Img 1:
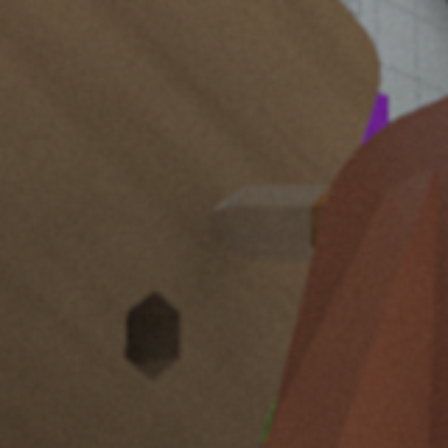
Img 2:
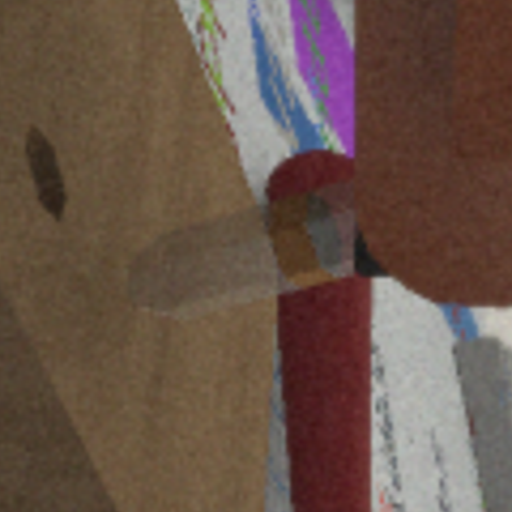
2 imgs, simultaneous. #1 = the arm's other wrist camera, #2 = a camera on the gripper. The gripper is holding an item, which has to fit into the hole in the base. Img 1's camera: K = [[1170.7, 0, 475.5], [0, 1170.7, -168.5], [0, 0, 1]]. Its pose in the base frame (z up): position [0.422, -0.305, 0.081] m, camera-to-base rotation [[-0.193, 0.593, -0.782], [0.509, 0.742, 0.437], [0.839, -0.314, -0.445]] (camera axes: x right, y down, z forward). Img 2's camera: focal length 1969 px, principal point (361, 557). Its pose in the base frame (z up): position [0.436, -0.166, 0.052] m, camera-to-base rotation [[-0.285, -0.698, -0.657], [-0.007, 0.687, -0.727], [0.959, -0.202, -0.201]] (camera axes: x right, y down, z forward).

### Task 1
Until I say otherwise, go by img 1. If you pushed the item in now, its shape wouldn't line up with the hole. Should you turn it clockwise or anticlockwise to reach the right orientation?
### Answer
Turn it clockwise.
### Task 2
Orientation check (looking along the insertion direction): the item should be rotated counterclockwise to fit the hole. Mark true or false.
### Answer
False
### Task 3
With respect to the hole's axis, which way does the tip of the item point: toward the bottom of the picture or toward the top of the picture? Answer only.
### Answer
Up
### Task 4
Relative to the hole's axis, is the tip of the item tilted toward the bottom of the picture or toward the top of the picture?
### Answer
Up
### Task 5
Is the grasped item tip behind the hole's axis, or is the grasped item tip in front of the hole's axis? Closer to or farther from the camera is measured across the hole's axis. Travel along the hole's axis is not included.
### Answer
Behind
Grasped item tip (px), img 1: (222, 222)
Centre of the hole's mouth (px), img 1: (153, 335)
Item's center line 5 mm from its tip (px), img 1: (278, 222)
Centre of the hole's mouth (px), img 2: (46, 173)
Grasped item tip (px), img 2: (137, 287)
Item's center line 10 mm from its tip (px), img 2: (296, 242)
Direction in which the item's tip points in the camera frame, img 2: [-0.91, 0.19, 0.36]
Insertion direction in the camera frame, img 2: [-0.96, 0.20, 0.20]
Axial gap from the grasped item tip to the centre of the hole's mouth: 2 mm
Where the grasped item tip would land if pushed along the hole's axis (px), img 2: (103, 295)
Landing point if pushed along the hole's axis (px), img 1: (201, 226)
